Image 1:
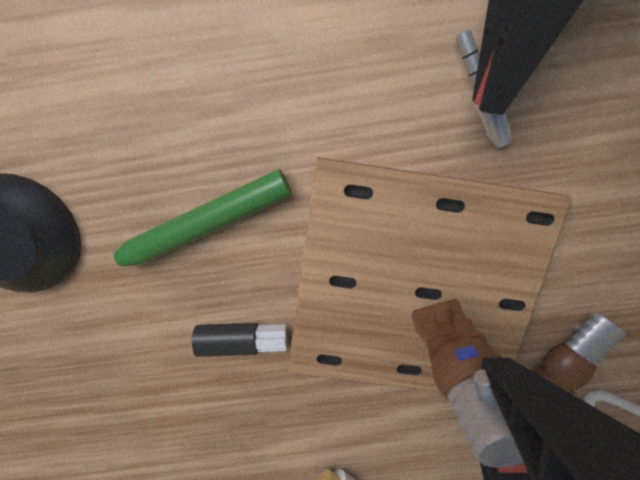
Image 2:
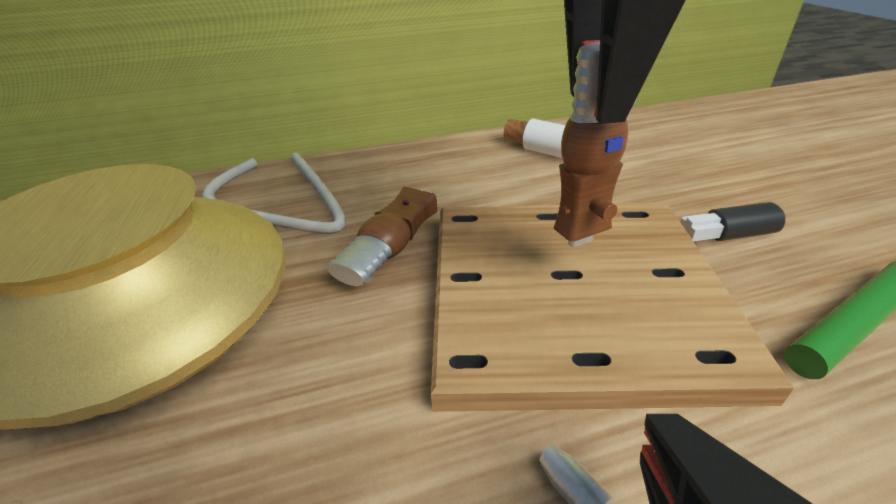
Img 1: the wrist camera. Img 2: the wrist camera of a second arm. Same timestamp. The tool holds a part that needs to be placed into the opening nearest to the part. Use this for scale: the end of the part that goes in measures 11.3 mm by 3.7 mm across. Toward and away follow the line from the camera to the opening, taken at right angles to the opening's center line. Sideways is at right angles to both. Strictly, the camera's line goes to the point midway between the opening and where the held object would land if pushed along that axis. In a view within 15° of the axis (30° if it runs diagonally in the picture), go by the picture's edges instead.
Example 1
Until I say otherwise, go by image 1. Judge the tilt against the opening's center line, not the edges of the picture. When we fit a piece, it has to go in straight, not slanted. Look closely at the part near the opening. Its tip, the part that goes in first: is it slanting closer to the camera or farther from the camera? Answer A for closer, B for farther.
A
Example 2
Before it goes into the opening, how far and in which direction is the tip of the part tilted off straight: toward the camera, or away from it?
2° toward the camera
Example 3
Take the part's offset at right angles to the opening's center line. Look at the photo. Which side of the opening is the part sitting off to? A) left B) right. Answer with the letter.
A
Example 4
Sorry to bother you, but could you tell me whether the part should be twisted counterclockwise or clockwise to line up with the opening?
Clockwise
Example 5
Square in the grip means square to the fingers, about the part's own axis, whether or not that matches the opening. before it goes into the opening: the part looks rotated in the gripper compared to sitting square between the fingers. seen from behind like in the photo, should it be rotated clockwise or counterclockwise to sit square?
clockwise
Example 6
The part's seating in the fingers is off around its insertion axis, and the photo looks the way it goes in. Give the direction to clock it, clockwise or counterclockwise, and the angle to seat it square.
clockwise, 17°
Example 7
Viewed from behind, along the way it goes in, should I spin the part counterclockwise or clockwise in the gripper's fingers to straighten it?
clockwise
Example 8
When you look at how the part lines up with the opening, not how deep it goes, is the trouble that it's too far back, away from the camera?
No
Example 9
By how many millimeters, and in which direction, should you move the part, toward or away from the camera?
2.6 mm away from the camera
